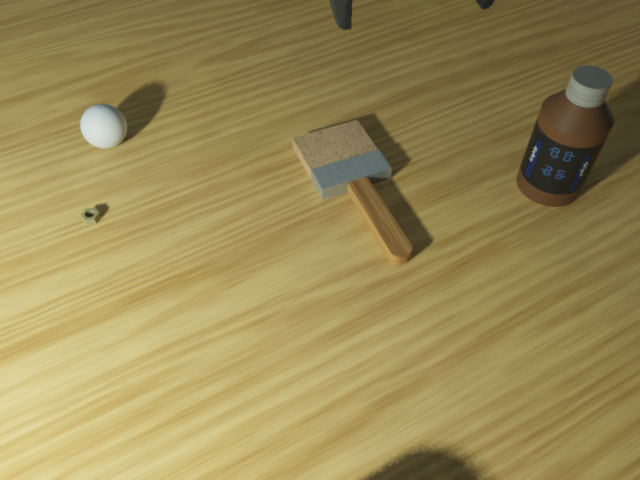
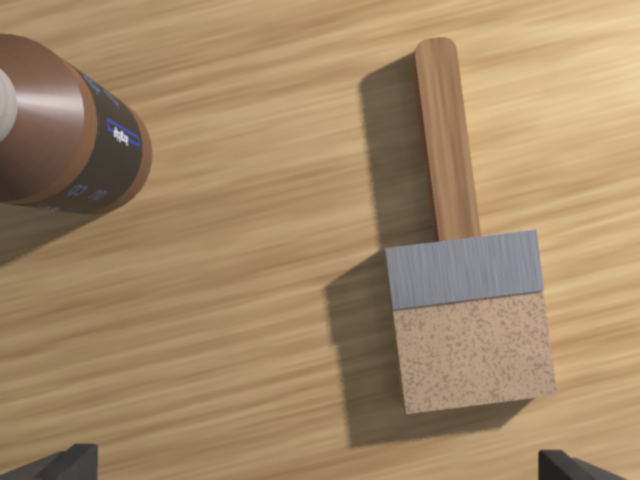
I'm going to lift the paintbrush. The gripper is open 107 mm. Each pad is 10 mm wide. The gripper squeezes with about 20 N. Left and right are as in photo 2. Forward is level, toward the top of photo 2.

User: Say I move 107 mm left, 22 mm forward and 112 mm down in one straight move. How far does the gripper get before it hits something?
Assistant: All the way
